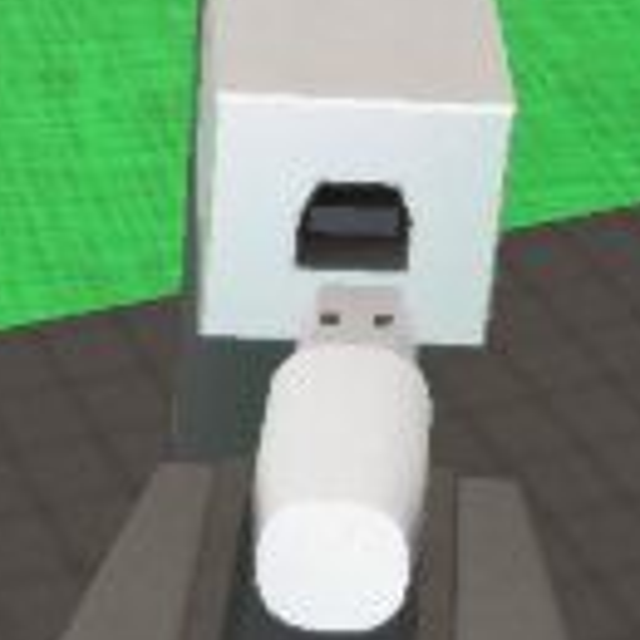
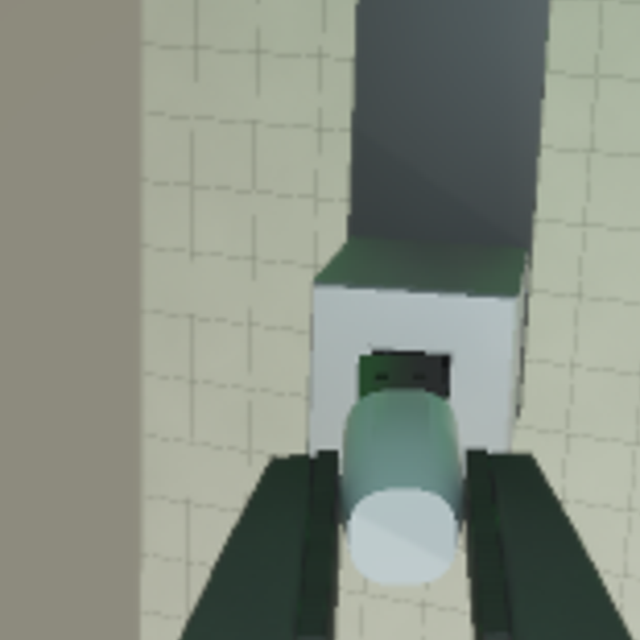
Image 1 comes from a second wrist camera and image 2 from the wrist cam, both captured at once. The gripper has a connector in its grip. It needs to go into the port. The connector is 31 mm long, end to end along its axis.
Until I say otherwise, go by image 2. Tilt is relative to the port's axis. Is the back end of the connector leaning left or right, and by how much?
Right, 6°

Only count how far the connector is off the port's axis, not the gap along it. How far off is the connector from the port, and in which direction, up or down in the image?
2.2 mm up

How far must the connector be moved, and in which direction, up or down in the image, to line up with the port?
2.2 mm down

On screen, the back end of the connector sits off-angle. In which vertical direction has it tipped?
Down
